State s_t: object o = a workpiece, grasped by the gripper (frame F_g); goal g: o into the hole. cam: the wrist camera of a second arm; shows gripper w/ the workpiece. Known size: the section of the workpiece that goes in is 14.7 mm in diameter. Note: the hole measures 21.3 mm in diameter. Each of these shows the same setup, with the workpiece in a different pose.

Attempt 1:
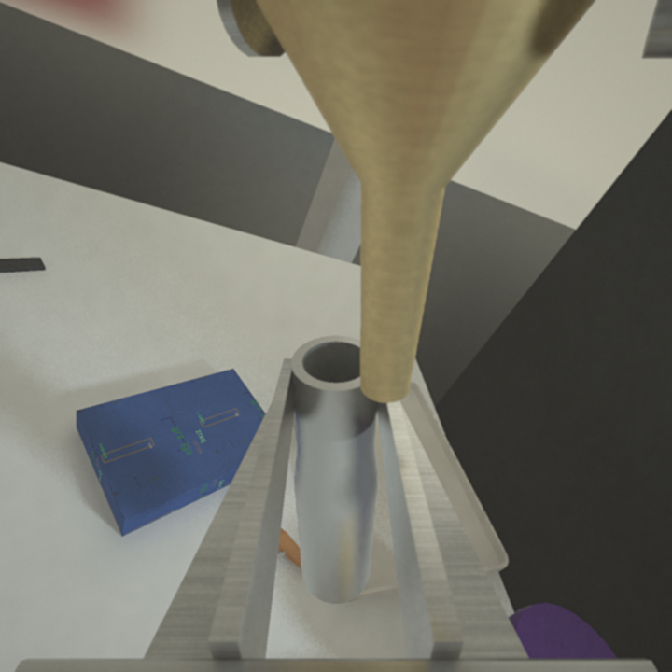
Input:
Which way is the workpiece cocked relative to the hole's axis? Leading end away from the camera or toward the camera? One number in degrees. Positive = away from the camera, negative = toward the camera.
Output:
0
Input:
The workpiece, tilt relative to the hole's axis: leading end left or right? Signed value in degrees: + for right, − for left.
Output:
0
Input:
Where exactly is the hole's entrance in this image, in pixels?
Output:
(335, 360)
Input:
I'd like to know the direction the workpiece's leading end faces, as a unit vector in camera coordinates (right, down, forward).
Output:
[0.00, 0.83, 0.56]
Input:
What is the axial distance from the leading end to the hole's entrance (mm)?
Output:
14

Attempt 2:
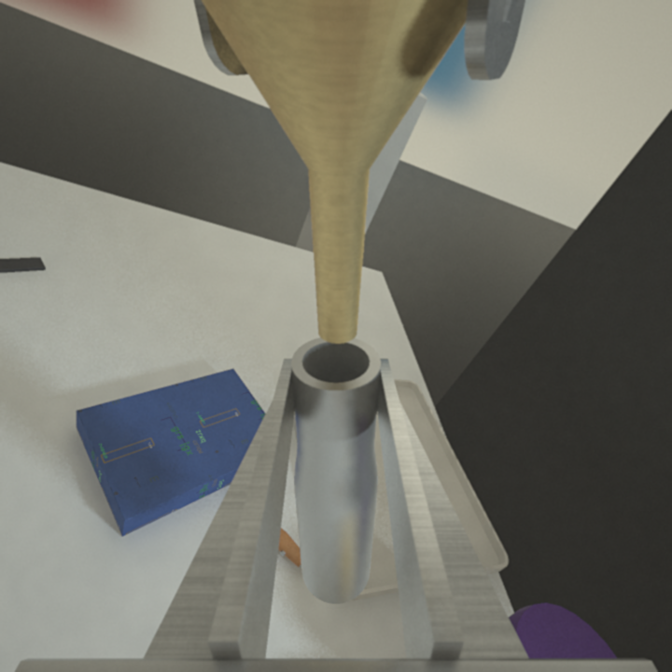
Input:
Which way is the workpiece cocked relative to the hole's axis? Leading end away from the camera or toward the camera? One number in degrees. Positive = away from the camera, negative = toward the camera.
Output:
0
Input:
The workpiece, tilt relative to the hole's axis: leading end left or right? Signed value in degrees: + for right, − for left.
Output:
0
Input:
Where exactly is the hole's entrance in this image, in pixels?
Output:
(335, 360)
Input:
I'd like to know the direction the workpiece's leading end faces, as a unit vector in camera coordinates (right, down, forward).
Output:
[0.00, 0.83, 0.56]
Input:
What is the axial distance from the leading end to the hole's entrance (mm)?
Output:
10

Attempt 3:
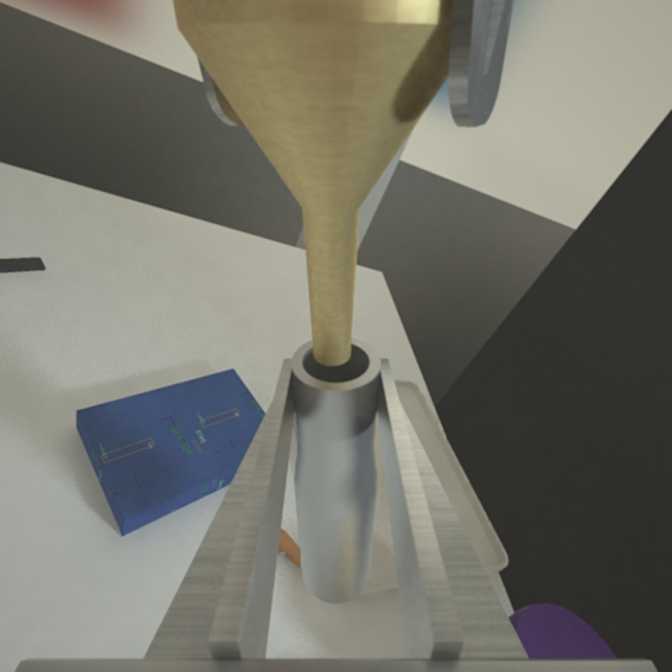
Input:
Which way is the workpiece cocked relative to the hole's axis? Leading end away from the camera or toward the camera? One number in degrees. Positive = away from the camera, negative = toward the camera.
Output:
0
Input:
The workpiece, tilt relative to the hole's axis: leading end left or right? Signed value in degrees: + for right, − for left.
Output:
0
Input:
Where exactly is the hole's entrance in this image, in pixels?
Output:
(335, 360)
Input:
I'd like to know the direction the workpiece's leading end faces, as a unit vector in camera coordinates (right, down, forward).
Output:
[0.00, 0.82, 0.57]
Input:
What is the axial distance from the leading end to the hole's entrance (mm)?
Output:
1

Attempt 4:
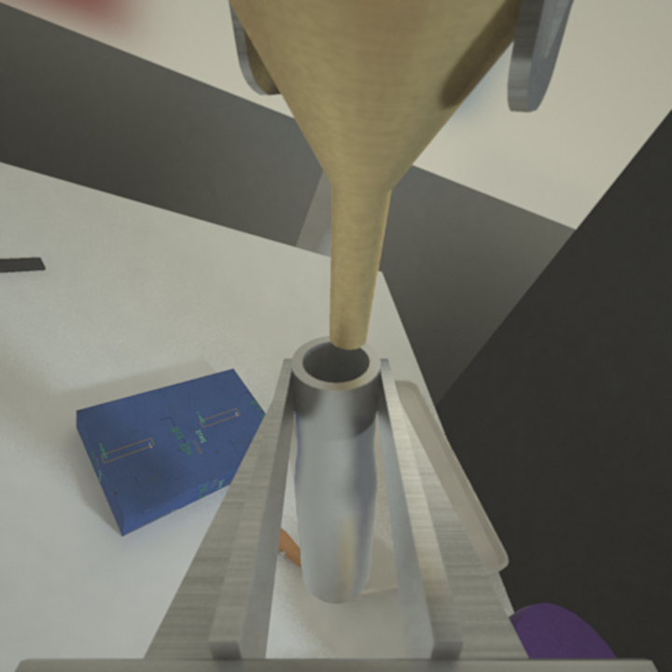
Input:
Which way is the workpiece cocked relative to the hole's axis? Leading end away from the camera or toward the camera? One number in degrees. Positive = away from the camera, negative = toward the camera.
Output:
3
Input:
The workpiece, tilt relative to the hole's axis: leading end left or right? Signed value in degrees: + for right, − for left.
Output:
-3
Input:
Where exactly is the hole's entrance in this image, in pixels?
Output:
(335, 360)
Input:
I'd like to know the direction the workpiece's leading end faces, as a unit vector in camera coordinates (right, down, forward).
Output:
[-0.05, 0.80, 0.60]
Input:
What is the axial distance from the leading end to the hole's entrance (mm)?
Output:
6

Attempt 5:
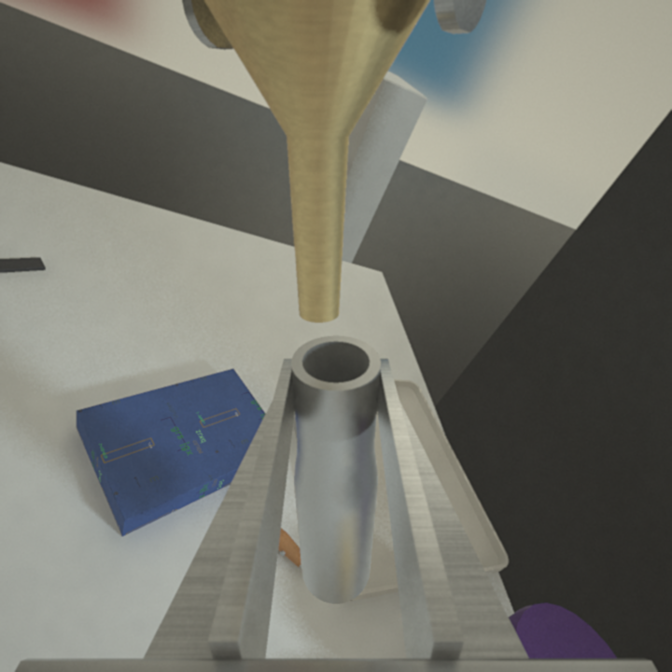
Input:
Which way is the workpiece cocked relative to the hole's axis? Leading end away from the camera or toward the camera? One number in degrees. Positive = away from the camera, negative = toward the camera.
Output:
-4
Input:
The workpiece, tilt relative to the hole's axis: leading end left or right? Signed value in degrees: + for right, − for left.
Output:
-1
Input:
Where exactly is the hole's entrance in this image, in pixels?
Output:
(335, 360)
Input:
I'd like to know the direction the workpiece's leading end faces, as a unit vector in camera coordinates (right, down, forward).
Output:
[-0.01, 0.87, 0.50]
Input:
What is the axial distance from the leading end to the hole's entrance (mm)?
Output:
17

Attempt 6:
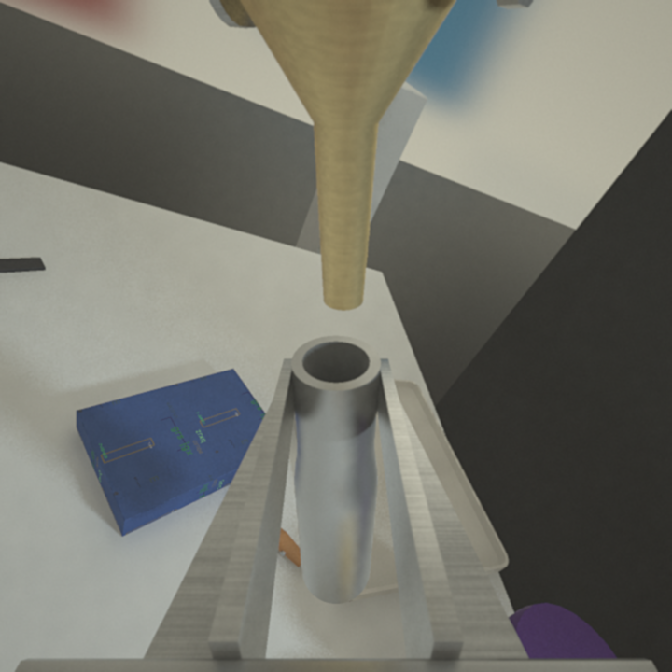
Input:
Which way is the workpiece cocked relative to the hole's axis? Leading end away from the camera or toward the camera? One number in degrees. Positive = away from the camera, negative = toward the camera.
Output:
3
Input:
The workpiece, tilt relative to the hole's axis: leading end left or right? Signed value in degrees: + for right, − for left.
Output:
0
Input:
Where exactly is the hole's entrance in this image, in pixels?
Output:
(335, 360)
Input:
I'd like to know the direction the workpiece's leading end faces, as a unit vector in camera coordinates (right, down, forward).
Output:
[0.00, 0.80, 0.60]
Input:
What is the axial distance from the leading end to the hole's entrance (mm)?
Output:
20

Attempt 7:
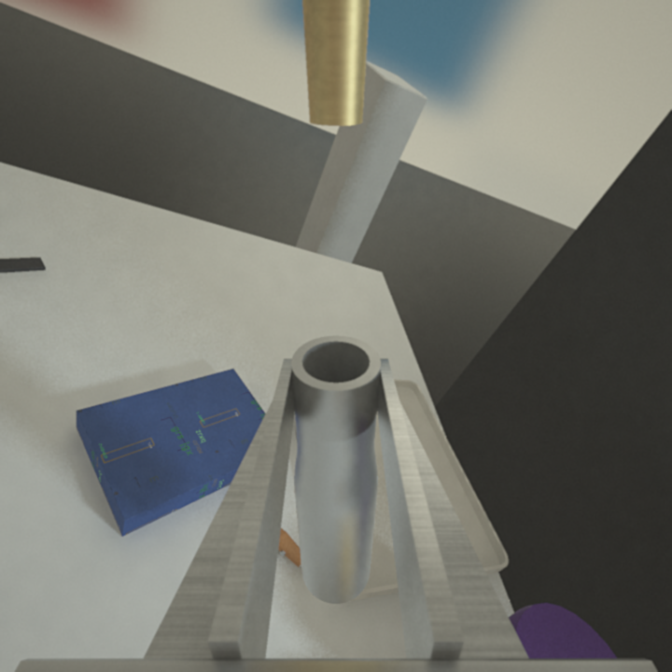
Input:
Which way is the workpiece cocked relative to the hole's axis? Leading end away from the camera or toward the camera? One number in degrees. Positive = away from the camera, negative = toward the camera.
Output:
0
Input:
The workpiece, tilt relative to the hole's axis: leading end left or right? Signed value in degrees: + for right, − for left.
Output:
0
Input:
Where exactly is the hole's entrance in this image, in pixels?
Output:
(335, 360)
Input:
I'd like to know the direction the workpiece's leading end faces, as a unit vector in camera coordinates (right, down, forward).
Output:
[0.00, 0.83, 0.56]
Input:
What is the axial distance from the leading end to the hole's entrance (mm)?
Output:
67

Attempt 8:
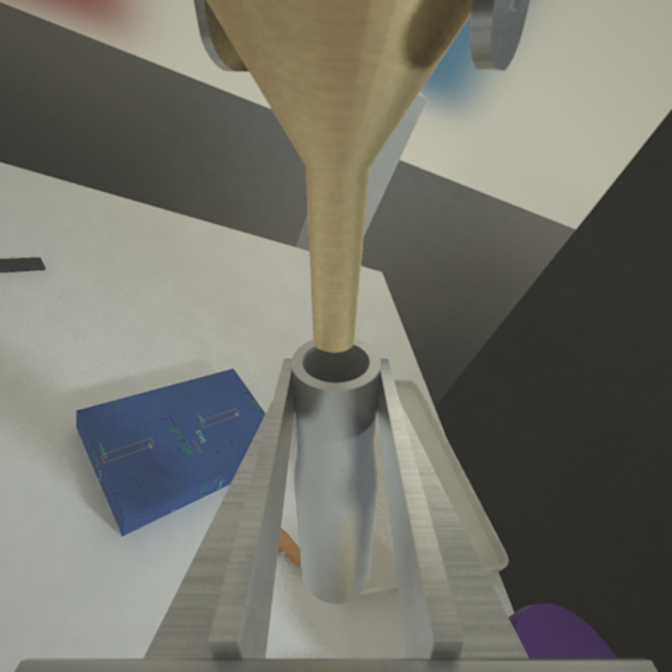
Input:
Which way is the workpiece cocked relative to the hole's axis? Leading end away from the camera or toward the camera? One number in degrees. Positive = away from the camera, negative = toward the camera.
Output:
-4
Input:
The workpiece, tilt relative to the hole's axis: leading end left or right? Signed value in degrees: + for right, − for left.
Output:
-1
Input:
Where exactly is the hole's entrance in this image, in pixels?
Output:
(335, 360)
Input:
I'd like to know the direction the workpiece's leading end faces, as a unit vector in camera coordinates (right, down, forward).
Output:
[-0.02, 0.86, 0.51]
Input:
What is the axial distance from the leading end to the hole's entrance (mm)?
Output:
12
